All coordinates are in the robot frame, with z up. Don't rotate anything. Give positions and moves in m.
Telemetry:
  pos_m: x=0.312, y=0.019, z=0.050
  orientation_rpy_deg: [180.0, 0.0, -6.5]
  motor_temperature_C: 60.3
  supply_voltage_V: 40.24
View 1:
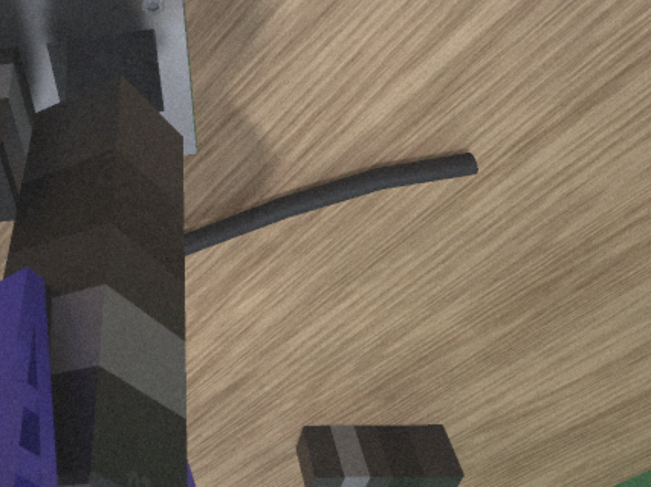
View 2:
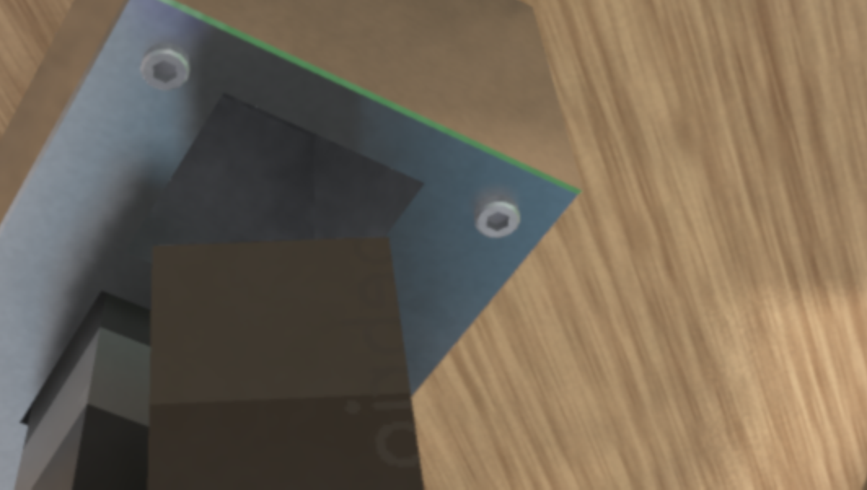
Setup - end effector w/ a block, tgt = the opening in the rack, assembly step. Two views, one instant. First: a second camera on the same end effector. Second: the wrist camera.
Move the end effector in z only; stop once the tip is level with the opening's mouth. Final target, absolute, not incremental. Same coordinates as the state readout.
x=0.312, y=0.019, z=0.038
